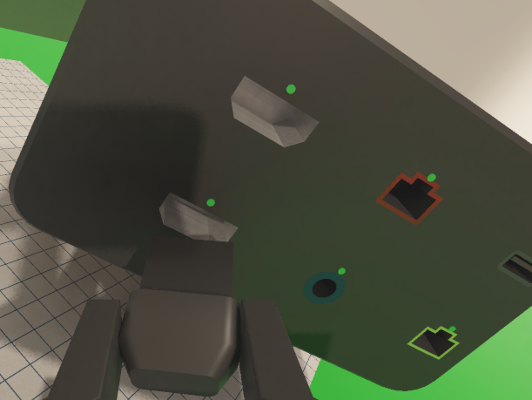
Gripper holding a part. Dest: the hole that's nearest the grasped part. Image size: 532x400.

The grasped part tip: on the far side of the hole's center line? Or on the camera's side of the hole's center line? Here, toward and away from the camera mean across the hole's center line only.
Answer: far side
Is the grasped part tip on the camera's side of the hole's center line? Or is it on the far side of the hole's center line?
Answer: far side
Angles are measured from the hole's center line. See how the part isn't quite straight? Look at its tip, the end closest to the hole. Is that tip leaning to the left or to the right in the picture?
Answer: Right
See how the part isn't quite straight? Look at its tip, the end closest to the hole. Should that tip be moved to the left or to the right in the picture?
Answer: Left
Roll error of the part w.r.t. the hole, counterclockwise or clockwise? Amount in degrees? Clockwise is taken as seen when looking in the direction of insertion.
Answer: 30° counterclockwise
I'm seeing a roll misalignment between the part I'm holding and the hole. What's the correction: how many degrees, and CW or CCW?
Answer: 30° CW
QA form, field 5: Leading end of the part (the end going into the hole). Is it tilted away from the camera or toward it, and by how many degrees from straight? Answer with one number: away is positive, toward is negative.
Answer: -12°
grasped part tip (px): (192,249)
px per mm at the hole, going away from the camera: 3.2
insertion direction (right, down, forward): [0.01, -0.48, 0.88]
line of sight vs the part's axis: 48°
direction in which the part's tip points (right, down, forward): [0.12, -0.65, 0.75]
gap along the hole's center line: 7 mm
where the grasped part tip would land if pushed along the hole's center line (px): (192,234)
